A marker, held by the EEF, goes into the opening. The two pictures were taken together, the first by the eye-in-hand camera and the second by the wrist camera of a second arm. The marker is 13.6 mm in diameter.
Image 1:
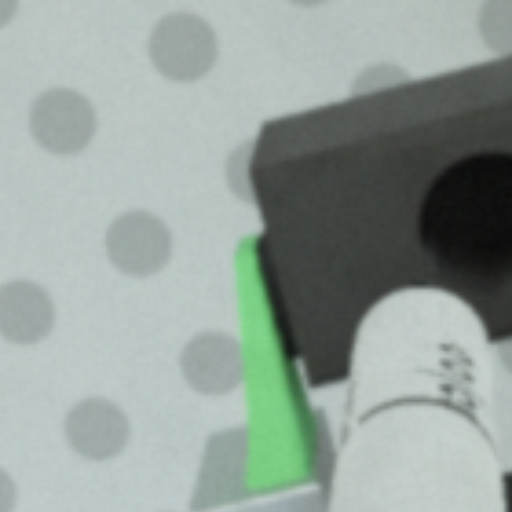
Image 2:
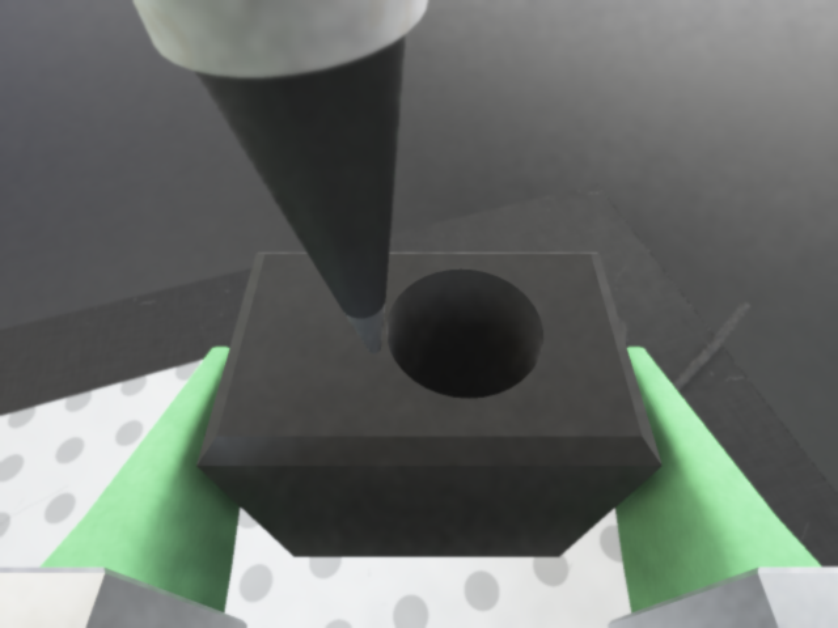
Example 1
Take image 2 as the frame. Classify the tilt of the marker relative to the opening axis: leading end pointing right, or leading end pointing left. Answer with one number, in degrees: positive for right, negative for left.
+3

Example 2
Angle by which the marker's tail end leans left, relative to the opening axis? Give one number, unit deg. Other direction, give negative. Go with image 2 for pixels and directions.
+3

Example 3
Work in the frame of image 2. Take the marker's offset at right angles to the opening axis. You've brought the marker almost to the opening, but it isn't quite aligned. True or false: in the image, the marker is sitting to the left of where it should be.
True

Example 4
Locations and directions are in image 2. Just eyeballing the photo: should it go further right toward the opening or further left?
It should go further right.

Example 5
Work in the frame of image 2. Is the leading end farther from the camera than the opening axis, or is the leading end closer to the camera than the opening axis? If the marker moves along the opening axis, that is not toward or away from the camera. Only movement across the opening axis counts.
closer

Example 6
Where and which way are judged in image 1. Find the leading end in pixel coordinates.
[423, 282]

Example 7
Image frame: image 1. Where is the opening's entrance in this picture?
[491, 224]

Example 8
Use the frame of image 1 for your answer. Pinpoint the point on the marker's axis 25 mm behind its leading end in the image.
[421, 336]

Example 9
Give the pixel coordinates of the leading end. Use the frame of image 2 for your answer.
[374, 347]

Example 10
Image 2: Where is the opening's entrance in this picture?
[464, 327]

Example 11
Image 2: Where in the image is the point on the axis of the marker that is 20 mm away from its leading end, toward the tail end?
[337, 193]

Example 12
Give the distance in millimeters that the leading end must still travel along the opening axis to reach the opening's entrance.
2.5 mm

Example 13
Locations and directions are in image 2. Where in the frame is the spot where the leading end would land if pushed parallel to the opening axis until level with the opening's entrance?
[376, 360]

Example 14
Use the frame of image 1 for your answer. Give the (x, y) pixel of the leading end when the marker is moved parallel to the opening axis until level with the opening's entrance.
[422, 278]

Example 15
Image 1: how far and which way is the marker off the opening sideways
8.1 mm left
